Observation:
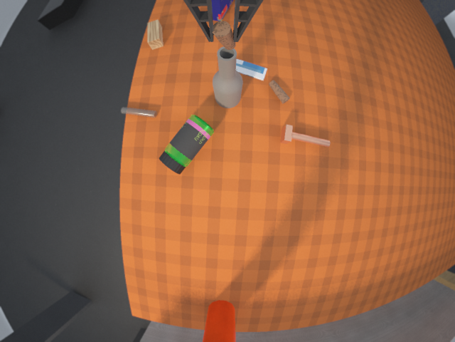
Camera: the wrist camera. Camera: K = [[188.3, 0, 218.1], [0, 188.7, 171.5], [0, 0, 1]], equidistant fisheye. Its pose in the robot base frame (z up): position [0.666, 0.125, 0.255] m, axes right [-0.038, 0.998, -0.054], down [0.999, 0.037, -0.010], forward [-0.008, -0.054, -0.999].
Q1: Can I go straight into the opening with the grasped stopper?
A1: Not yet. Swing the grasped stopper's upper end 10 degrees right and 18 degrees farther from the camera, pivoting on its lower end. Move the grasped stopper 2.8 mm left and 2.2 mm closer to the camera. Then push it straight in.
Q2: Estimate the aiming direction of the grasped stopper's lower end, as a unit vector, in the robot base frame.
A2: [-0.31, 0.17, -0.93]
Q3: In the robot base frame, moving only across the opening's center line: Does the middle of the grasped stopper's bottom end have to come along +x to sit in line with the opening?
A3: Yes
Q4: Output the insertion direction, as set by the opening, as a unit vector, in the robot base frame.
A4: [0.00, 0.00, -1.00]
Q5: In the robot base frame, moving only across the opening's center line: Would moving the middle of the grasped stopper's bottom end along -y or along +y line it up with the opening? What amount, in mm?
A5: 2.7 mm -y
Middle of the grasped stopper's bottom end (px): [229, 44]
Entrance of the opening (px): [226, 53]
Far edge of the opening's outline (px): [226, 47]
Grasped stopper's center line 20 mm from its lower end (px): [225, 36]
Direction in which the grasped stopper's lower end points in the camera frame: [0.23, -0.30, 0.93]
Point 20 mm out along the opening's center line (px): [226, 40]
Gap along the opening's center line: 10.8 mm
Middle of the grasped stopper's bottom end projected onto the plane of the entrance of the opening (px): [229, 51]
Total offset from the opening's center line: 3.5 mm
